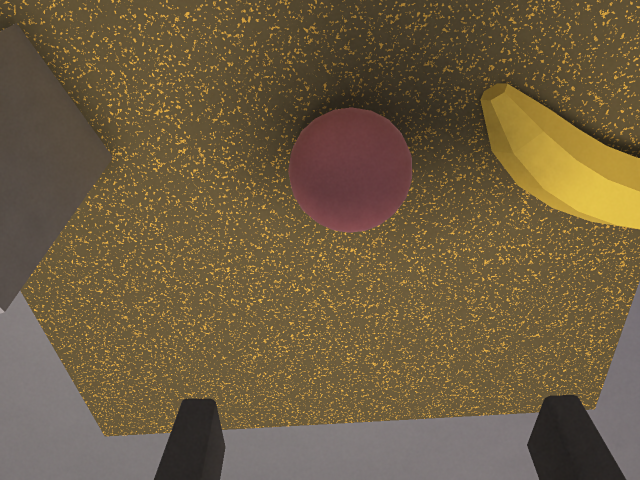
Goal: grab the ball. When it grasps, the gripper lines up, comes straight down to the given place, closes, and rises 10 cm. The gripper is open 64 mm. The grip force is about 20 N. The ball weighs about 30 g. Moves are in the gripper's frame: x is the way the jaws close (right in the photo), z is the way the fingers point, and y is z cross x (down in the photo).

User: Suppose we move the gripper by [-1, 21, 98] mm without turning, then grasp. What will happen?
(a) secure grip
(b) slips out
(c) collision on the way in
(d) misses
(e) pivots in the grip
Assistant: b

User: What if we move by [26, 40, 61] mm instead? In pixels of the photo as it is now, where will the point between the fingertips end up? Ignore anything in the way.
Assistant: [430, 337]

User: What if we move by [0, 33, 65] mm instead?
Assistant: [355, 316]

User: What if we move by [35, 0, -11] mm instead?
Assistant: [569, 474]

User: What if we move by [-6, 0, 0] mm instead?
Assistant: [348, 424]

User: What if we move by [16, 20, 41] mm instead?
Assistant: [418, 340]

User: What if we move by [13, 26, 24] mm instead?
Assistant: [411, 403]

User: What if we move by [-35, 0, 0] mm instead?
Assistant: [205, 425]

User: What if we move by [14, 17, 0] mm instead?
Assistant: [436, 469]
